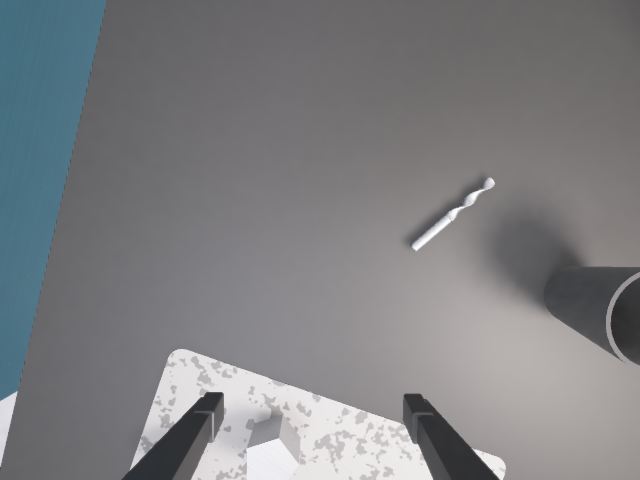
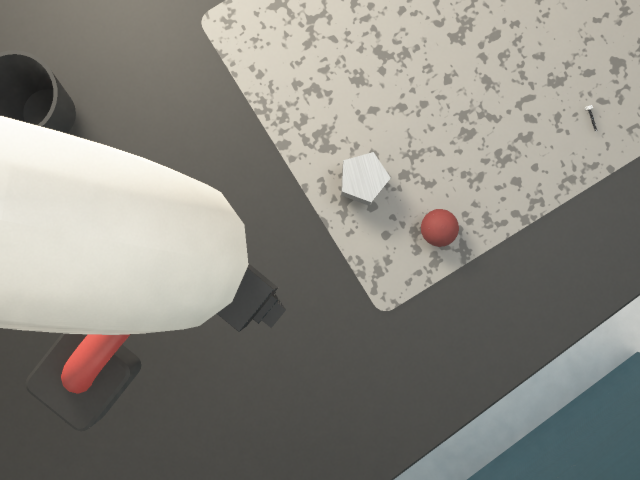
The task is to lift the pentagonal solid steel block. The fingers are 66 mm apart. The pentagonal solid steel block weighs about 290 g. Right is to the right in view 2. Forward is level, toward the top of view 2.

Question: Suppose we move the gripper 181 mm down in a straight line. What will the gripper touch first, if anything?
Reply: The table
